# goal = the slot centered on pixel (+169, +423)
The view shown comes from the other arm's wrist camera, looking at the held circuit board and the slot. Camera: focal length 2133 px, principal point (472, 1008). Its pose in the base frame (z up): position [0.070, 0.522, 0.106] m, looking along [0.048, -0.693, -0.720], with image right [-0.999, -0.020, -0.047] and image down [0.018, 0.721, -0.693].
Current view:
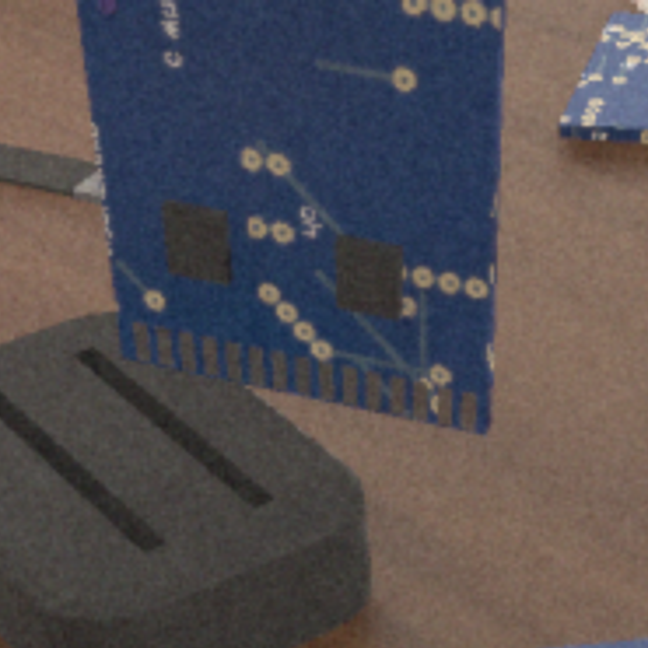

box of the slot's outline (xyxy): [72, 346, 276, 508]
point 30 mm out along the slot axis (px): (110, 72)
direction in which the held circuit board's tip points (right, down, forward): [-0.02, 0.60, 0.80]
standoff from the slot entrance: 6.2 mm
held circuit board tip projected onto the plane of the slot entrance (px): (312, 458)
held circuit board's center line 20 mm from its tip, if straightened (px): (277, 152)
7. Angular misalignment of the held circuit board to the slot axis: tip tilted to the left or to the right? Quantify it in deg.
3 deg left
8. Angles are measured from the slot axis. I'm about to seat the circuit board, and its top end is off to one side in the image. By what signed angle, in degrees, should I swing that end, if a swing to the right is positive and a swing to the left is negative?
-3°
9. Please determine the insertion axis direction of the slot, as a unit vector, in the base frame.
[0.00, 0.00, -1.00]
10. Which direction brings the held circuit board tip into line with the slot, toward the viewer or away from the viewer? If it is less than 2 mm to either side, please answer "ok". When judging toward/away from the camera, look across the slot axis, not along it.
away
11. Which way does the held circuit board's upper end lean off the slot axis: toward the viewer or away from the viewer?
toward
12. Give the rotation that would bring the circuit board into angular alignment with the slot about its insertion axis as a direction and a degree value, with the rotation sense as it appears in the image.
clockwise 38 deg
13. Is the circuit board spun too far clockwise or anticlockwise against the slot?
anticlockwise
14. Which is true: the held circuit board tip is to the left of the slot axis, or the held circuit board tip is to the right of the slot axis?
right
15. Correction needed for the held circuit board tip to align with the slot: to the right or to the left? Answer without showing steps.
left
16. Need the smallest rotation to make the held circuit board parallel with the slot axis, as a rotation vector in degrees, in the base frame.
[7, 4, 0]
